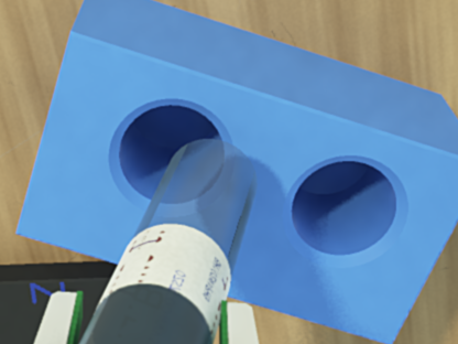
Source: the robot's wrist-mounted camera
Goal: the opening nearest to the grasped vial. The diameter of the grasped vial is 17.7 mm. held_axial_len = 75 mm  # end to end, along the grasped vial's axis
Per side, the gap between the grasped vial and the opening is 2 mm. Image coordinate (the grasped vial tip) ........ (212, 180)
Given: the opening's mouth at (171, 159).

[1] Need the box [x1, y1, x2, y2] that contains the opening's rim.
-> [118, 108, 224, 208]
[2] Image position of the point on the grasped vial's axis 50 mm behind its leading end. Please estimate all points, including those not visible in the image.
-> (159, 314)
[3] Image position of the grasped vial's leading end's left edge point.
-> (171, 176)
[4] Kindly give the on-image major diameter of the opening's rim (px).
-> 106 px
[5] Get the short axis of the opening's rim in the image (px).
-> 99 px
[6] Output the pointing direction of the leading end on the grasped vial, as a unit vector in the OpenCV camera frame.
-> [0.22, -0.50, 0.83]
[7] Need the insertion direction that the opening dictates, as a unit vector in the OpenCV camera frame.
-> [0.06, -0.50, 0.86]
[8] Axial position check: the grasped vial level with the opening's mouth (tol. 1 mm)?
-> no
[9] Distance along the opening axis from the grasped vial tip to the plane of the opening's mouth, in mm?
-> 11 mm
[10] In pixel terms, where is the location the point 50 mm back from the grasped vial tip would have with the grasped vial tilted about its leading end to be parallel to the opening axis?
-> (216, 315)
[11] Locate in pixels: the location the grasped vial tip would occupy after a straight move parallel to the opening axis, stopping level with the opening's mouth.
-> (211, 158)
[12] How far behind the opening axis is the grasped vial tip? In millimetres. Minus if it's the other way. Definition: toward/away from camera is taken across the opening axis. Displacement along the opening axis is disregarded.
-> 0
